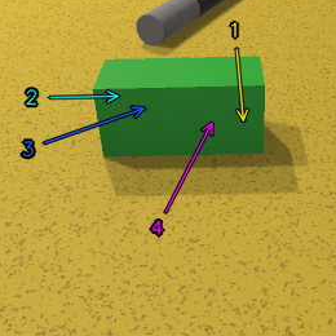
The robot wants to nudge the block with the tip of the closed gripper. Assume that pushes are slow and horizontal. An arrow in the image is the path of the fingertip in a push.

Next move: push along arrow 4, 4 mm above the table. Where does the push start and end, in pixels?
From (165, 212) to (211, 123)

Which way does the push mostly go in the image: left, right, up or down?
up

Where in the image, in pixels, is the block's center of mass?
(183, 105)

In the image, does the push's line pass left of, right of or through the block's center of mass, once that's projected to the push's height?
Right of it

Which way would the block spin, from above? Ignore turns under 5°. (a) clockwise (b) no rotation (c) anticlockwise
c
